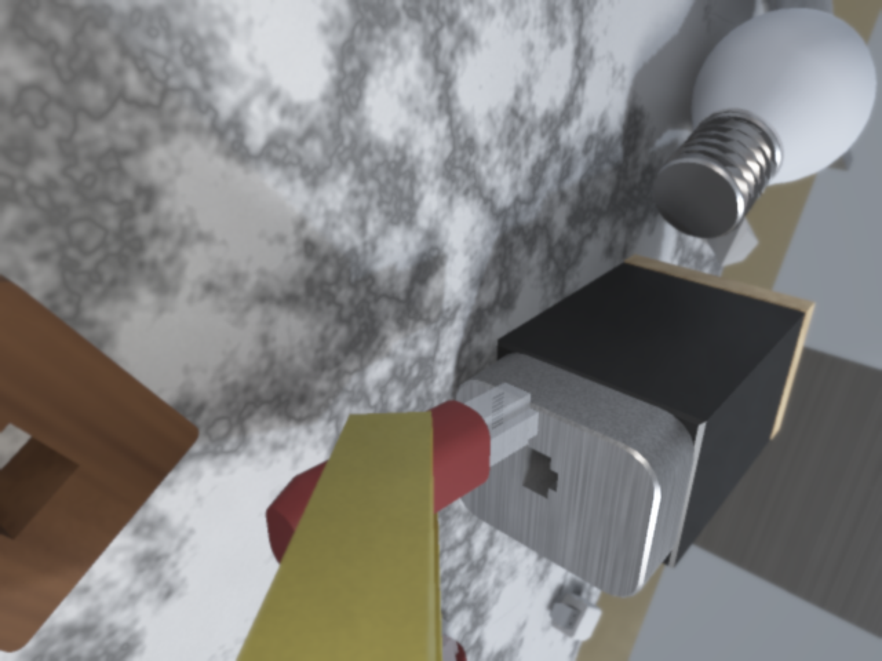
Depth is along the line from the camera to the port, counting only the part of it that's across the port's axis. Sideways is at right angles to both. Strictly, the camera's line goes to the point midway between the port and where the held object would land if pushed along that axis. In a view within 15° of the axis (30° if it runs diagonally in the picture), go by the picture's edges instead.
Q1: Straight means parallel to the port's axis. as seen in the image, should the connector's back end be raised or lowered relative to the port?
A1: it should be lowered.

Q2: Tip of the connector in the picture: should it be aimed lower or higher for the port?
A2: higher

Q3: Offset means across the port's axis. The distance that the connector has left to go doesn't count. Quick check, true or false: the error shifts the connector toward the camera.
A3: True

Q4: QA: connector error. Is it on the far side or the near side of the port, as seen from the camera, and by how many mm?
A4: Near side, 21 mm

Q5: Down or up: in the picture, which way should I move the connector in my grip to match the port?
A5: down
